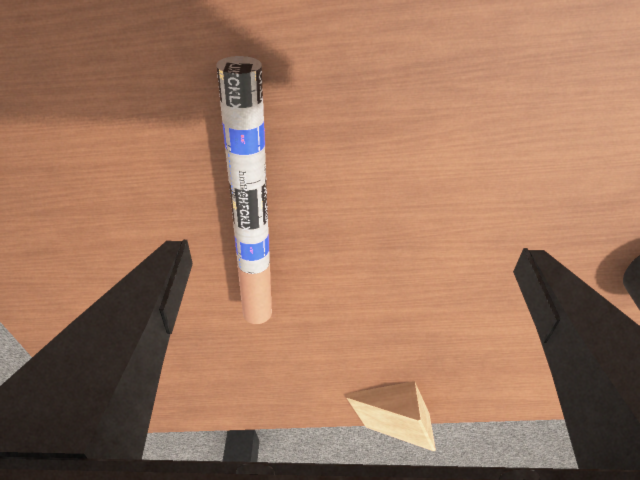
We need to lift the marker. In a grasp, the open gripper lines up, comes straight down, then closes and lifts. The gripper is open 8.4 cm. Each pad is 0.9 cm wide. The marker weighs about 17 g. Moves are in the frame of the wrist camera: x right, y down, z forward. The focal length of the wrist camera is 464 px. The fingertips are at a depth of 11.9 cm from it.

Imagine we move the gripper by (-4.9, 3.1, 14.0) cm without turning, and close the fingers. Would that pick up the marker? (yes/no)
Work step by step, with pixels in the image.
Open fingertips: (172, 300) and (323, 304)
Their height above the table: 0.5 cm
Way in: clear.
The fingers overlap it by 1.1 cm from their tips.
Width at the pads: 1.6 cm
Once gripped, the pads press on it head-on.
Weight: about 17 g
Center of mass: (250, 216), 6.5 cm horizontally from the middle of where it's gripped
The pads can hold that.
Answer: yes
